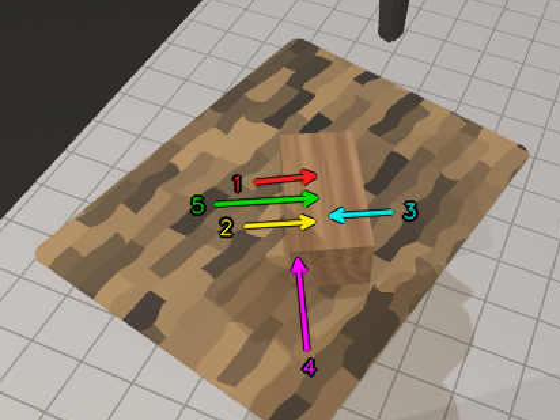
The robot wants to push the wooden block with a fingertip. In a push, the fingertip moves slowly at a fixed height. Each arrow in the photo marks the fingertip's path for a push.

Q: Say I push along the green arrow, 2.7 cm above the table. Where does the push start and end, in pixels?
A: From [216, 204] to [315, 197]

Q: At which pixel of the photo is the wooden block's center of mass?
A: [323, 207]

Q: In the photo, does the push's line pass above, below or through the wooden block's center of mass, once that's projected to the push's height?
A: Through it

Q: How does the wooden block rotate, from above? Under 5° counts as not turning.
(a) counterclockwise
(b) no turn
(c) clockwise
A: b
